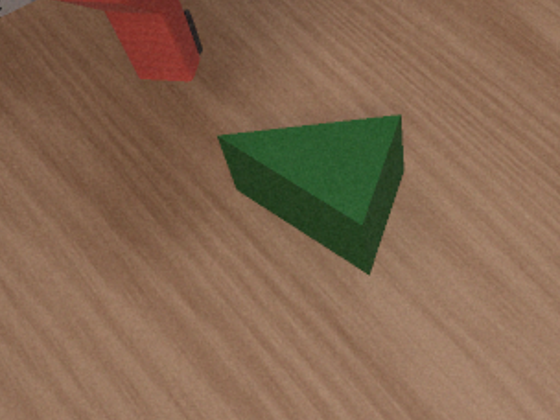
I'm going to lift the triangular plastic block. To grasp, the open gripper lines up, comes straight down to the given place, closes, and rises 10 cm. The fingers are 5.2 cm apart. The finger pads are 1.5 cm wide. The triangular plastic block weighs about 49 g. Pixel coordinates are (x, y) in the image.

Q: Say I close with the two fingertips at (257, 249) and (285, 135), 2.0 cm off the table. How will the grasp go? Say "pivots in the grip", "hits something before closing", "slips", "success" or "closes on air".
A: success
